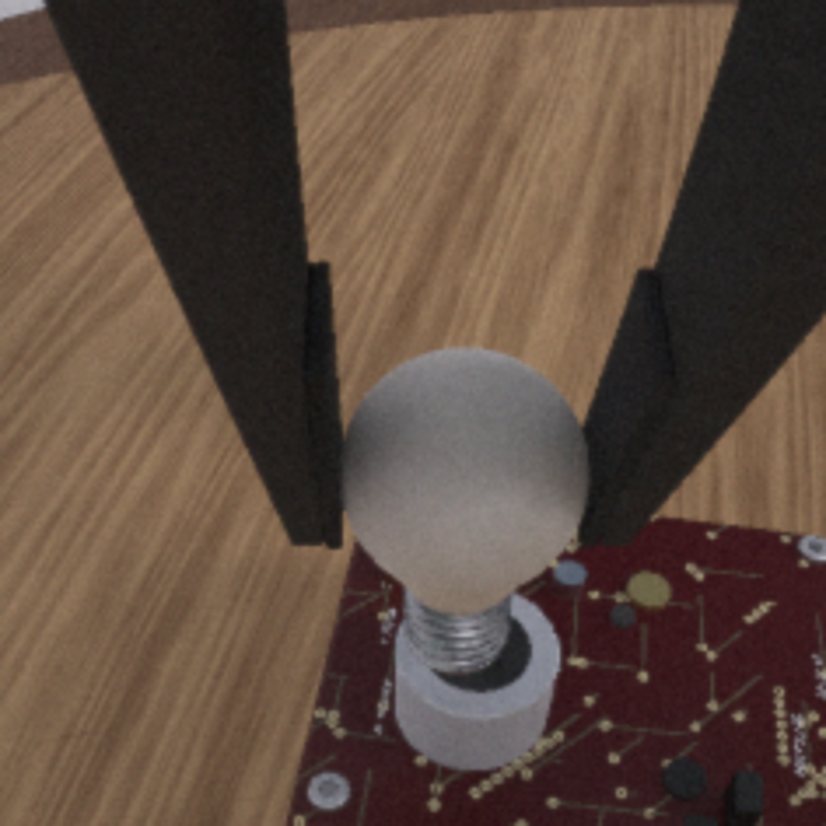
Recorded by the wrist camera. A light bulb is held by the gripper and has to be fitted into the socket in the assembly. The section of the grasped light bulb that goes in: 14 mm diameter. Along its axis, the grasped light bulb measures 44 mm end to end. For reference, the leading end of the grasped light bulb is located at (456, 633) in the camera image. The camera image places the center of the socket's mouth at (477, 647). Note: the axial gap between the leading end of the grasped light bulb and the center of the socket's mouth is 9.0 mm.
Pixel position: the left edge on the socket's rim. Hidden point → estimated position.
(424, 641)

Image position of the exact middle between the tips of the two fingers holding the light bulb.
(460, 501)

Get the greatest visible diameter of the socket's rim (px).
108 px

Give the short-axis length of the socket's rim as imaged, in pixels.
87 px

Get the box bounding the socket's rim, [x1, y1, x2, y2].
[423, 604, 531, 692]

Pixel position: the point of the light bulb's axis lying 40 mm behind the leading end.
(467, 410)

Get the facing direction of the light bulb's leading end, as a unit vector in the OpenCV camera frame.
[0.02, 0.64, 0.76]

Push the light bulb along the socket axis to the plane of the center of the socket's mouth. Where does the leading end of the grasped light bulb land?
(452, 671)

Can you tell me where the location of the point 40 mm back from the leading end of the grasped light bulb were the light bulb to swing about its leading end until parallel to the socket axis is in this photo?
(473, 403)

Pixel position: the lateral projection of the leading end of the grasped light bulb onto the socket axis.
(482, 608)

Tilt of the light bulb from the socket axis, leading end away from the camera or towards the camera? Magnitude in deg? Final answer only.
away, 2°

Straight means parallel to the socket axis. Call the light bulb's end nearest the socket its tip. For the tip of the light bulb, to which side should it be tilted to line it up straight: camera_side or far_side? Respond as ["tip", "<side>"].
["tip", "camera_side"]

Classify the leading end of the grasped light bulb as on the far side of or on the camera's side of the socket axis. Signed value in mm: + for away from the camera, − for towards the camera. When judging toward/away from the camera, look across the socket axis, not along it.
-4.7

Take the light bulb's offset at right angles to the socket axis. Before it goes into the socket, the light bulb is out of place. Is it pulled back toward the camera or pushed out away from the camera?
Pulled back
